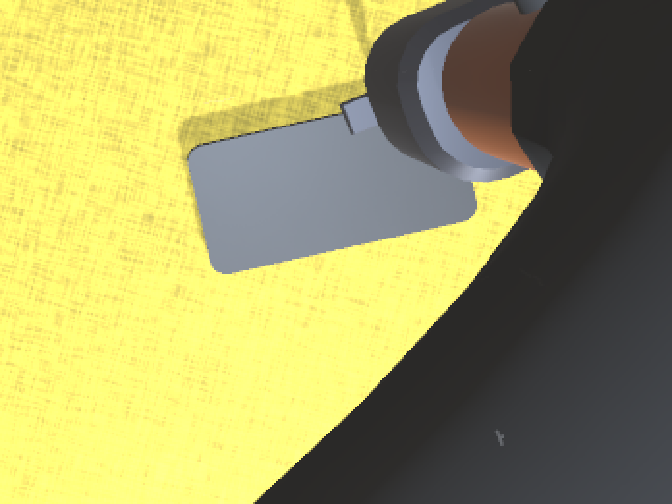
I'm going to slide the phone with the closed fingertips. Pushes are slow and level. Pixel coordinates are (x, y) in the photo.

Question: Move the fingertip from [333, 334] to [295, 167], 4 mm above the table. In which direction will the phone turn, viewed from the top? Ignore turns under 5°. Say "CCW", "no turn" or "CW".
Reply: CW
